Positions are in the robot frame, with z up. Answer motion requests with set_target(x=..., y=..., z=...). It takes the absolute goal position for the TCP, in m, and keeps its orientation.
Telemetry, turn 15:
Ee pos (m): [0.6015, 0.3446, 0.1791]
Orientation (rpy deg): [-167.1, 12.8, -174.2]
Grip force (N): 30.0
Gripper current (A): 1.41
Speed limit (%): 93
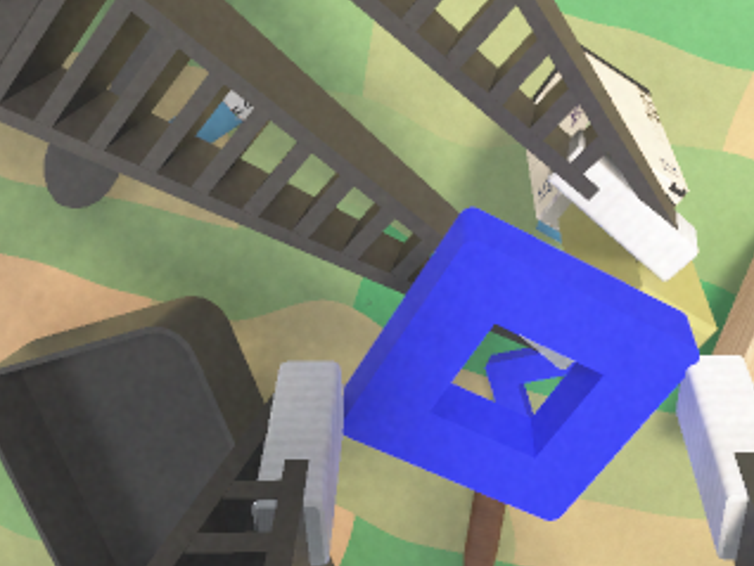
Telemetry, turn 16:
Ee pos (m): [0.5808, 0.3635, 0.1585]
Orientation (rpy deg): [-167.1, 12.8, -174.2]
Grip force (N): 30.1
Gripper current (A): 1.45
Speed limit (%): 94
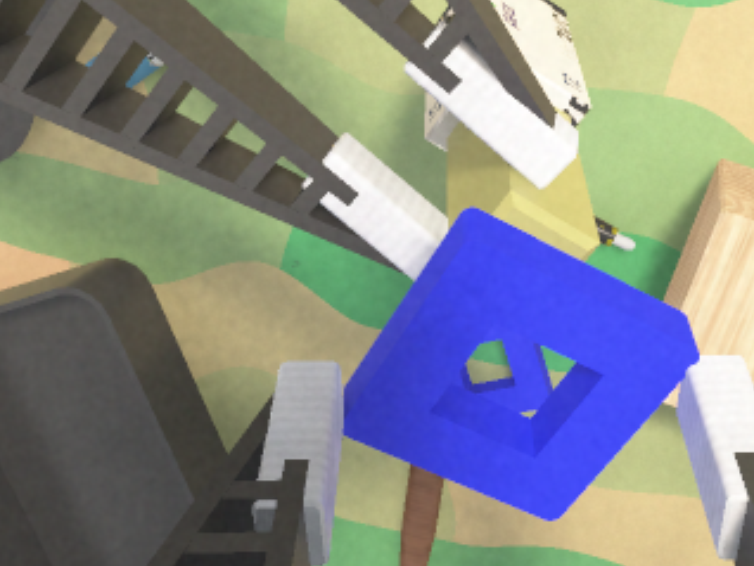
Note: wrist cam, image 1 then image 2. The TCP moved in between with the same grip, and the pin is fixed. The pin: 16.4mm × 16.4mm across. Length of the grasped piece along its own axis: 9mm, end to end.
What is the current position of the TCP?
[0.5808, 0.3635, 0.1585]
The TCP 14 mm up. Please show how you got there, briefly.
Now at [0.5808, 0.3635, 0.1585]
Move by [0.0000, 0.0000, 0.0140]
x: 0.5808 + 0.0000 = 0.5808
y: 0.3635 + 0.0000 = 0.3635
z: 0.1585 + 0.0140 = 0.1725
=> set_target(x=0.5808, y=0.3635, z=0.1725)
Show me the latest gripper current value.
1.45 A
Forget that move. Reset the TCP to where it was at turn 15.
set_target(x=0.6015, y=0.3446, z=0.1791)
